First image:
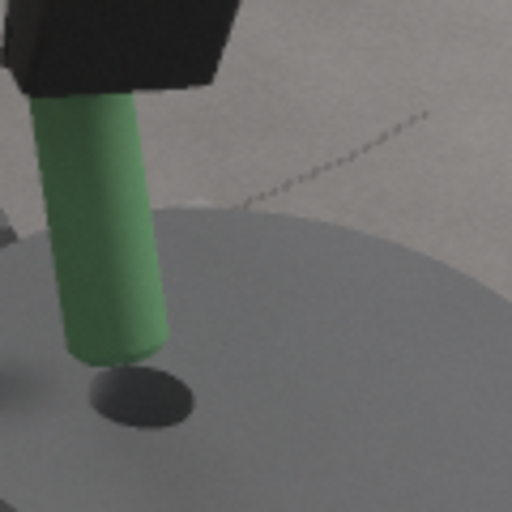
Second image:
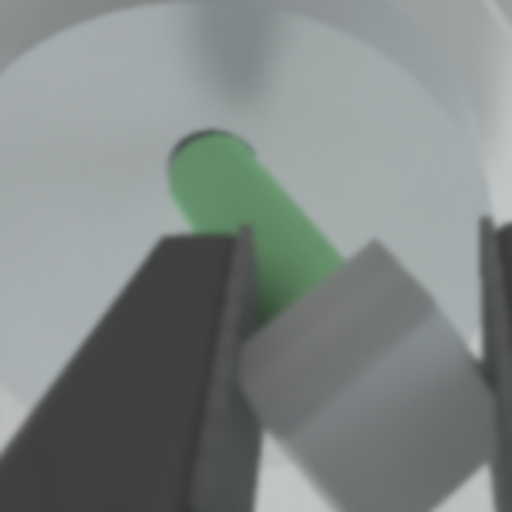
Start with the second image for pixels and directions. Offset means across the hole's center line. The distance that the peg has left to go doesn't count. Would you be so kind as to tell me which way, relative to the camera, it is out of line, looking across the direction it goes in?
Toward the camera

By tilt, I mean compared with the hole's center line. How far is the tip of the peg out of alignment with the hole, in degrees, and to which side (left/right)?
20 degrees, left

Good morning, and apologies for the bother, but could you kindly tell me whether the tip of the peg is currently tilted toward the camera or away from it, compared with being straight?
Away
